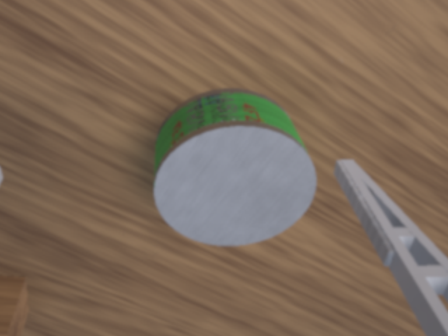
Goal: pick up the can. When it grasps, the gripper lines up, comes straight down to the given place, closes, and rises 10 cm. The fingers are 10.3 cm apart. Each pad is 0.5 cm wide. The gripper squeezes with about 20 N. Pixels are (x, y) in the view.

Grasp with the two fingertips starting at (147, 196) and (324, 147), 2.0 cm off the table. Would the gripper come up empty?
No.
